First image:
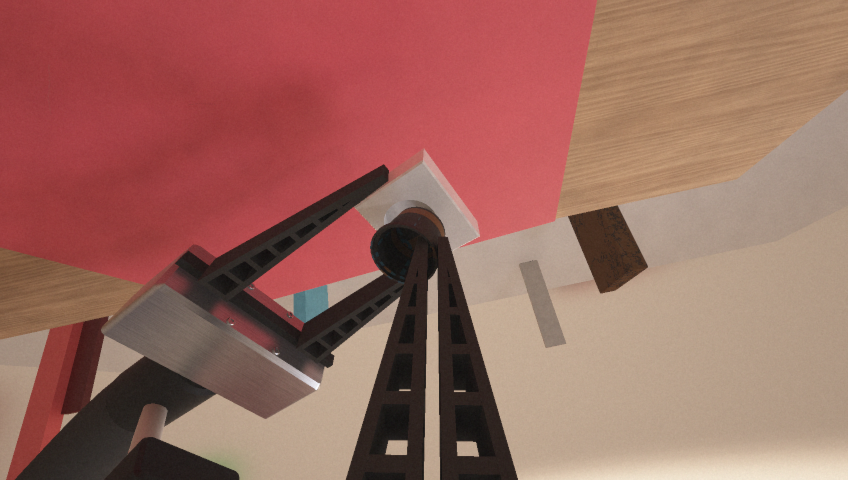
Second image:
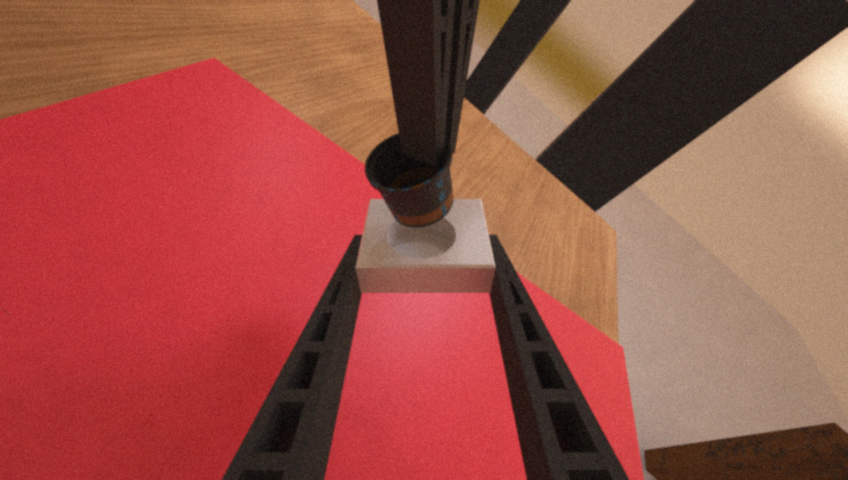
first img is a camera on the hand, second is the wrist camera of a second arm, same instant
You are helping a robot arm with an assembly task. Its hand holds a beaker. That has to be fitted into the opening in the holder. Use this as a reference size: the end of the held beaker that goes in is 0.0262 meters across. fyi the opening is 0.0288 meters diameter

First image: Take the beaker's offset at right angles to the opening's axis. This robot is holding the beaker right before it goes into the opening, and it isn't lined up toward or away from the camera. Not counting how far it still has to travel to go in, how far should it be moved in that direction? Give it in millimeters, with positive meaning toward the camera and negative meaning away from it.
-3.9 mm
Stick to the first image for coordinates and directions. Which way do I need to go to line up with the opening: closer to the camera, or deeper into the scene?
Deeper into the scene.
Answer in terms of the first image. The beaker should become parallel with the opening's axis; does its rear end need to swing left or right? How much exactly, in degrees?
right, 17°
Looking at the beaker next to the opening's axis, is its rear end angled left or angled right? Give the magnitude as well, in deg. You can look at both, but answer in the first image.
left, 17°
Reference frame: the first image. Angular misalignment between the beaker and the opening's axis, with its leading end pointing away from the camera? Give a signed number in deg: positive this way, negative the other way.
+2
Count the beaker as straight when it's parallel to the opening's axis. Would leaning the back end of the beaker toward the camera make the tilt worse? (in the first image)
Yes
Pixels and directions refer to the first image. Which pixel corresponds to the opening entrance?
(410, 223)
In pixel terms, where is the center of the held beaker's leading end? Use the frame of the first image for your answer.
(419, 230)
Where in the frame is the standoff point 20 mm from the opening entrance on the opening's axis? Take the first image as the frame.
(408, 246)
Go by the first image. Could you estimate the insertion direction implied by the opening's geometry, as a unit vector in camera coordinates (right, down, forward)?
[0.02, -0.59, 0.81]
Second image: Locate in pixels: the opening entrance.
(421, 233)
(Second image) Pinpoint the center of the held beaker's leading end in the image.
(421, 202)
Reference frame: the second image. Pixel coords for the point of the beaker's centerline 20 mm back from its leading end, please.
(409, 165)
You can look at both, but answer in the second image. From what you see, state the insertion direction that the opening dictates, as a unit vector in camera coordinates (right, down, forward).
[0.00, 0.73, 0.68]
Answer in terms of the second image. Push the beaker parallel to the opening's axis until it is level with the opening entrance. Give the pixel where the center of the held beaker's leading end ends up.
(422, 224)
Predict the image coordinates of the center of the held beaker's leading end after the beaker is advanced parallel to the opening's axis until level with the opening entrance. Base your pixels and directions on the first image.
(420, 218)
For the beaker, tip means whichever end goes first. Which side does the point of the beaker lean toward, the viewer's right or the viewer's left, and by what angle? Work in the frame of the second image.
The viewer's right, 12°
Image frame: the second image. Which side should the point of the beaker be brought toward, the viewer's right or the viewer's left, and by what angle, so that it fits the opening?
The viewer's left, 12°
